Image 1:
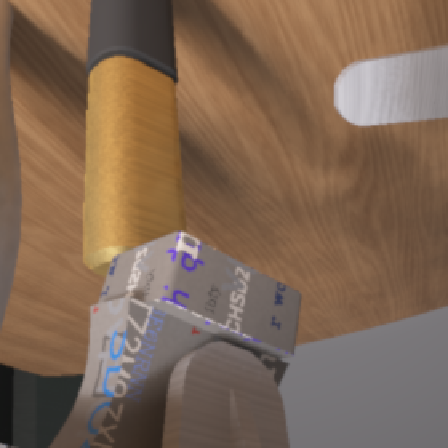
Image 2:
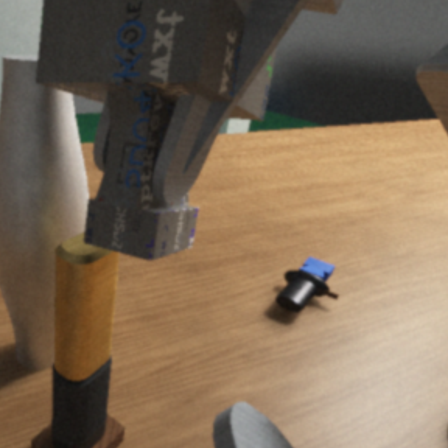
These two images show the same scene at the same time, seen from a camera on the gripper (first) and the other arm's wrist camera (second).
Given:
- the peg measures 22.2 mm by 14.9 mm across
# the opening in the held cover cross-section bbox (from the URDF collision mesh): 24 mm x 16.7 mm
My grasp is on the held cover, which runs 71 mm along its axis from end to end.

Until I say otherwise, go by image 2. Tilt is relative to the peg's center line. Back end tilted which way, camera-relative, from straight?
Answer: Away from the camera.

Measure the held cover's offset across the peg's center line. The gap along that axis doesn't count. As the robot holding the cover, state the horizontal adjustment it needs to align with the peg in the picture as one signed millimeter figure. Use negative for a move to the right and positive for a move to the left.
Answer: +15.4 mm

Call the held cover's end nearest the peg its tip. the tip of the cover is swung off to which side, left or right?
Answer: left

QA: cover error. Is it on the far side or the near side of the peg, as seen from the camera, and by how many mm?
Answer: Near side, 11.3 mm

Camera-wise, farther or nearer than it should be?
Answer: Nearer
